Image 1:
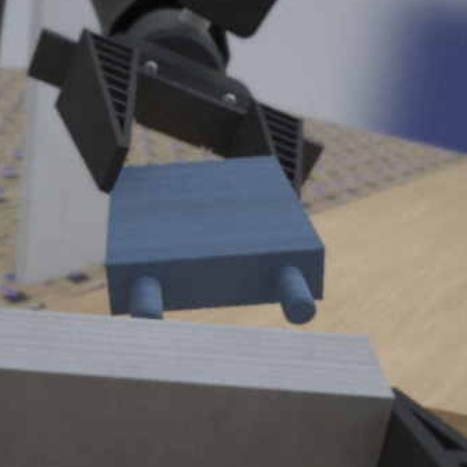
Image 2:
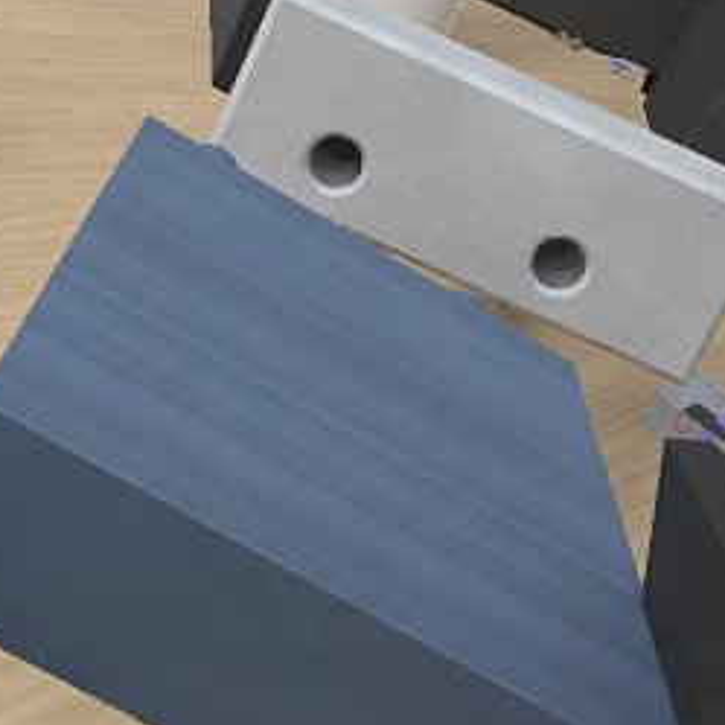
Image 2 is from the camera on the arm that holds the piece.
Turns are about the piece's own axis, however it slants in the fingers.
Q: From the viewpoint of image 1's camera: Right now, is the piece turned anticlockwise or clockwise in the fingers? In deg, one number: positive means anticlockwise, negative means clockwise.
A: 26.7

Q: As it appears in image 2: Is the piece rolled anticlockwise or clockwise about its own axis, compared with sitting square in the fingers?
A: Clockwise
